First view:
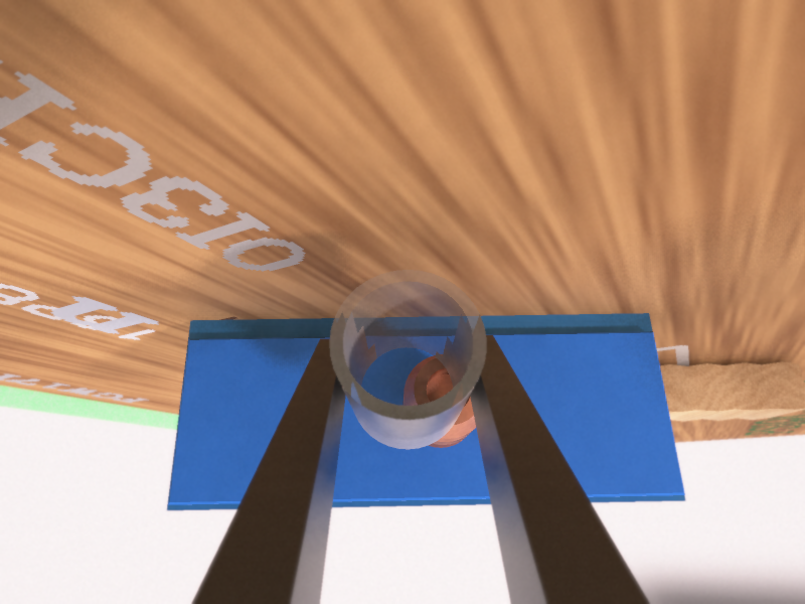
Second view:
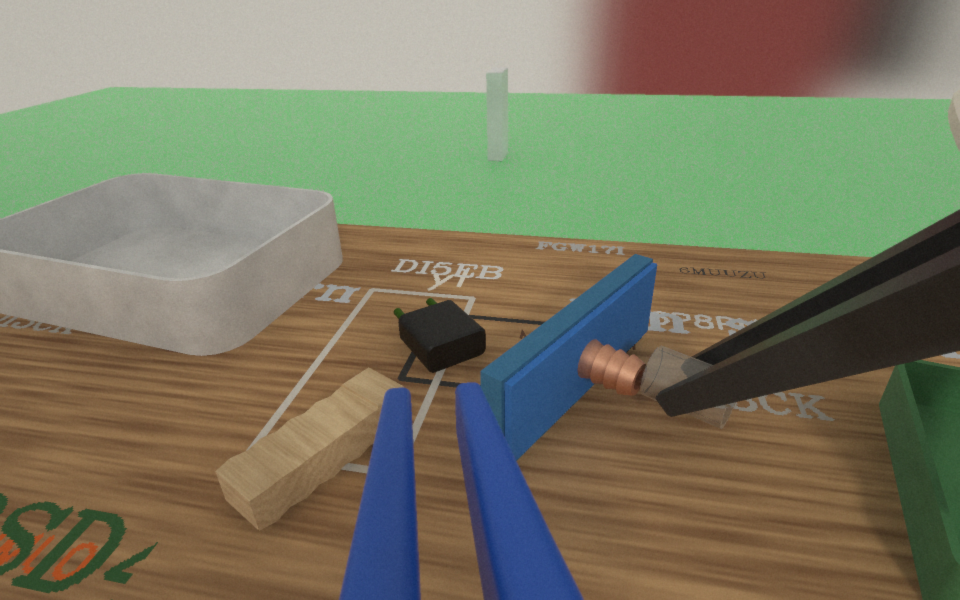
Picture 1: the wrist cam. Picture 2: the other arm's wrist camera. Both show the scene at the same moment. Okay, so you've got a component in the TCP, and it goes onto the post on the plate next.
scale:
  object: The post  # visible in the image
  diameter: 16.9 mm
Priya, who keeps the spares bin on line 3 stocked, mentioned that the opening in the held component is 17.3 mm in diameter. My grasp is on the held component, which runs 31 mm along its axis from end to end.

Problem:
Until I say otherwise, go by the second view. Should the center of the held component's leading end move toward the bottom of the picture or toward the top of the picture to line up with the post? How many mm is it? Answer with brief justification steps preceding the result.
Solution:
Leading end at (651, 370), post at (639, 379)
Gap along the axis ≈ 1.4 mm
Pushed straight on, it lands at (648, 368)
Its miss has a component of 13.7 px toward the top of the picture
Scale that way ≈ 2.55 px/mm
Offset = 13.7 / 2.55 = 5.4 mm
Answer: 5.4 mm down

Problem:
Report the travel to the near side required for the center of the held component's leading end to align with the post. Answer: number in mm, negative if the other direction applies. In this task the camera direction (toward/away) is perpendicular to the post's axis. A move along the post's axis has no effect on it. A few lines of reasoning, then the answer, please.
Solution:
The second view: leading end at (651, 370), post at (639, 379)
The first view: leading end at (407, 391), post at (448, 389)
Let g be the gap along the axis, d the offset away from the second view's camera, and s the offset downward in the second view
s ≈ -5.3 mm
In the second view it looks 3.0 mm out along the axis: 0.96 g + 0.29 d = 3.0
In the first view it looks -6.8 mm across the axis (right is positive): -0.98 d + 0.2 s = -6.8
Solving: g = 1.4 mm, d = 5.9 mm
Answer: 5.9

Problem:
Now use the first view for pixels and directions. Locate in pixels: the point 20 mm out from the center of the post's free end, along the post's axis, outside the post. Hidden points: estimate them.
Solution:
(460, 363)

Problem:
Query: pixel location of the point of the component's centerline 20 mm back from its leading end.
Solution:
(407, 362)

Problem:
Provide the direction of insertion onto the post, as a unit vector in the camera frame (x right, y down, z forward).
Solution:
[0.00, 0.36, 0.93]

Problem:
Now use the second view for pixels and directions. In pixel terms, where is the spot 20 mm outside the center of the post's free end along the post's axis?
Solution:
(689, 400)

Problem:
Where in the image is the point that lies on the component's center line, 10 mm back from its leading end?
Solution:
(676, 380)

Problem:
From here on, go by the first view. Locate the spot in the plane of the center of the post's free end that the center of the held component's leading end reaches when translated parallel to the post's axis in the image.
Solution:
(406, 393)
